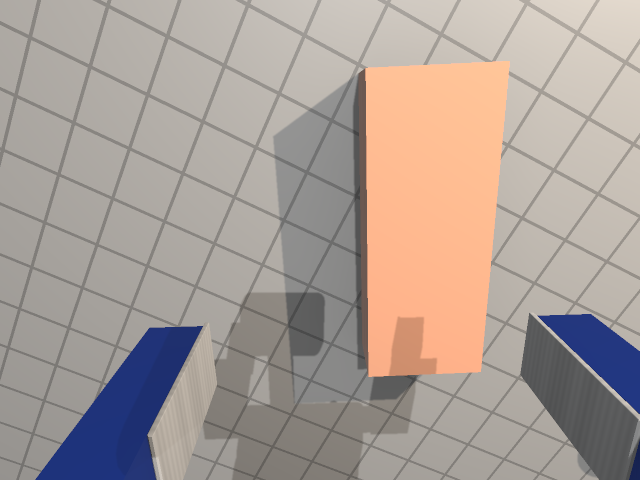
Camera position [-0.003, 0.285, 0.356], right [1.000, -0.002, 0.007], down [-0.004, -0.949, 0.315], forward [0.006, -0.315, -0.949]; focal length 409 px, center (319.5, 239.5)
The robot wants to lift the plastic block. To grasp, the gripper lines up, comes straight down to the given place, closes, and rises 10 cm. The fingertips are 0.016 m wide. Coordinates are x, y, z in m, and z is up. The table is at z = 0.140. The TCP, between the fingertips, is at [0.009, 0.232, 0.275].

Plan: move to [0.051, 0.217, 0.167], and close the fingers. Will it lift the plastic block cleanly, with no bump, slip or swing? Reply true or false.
true
